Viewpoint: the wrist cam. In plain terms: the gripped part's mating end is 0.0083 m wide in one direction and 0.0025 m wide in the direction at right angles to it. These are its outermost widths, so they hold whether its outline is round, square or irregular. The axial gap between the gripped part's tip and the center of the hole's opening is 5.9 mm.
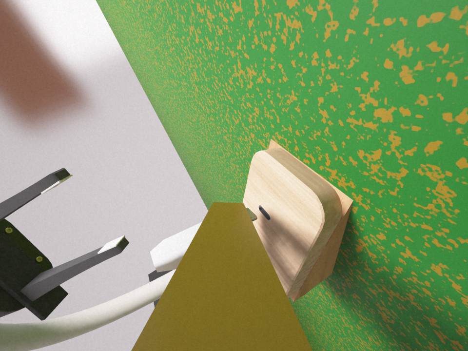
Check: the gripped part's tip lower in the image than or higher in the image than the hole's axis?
higher

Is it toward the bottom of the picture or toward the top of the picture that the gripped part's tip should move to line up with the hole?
down

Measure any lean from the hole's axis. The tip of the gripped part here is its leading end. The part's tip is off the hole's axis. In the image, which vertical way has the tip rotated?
Up

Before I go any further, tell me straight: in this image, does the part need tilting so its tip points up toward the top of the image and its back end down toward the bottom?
No

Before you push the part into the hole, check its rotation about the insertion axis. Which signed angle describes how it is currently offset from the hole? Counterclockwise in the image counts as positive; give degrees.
+12°

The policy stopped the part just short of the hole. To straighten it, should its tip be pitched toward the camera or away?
Its tip should be pitched away from the camera.

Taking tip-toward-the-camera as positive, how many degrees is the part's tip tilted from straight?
9 degrees
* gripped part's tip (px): (252, 213)
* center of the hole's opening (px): (264, 212)
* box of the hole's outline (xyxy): [258, 205, 270, 220]
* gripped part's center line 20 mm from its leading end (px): (212, 232)
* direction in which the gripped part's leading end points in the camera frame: [0.87, -0.35, 0.36]
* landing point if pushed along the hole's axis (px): (262, 209)
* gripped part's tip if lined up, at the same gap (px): (253, 216)
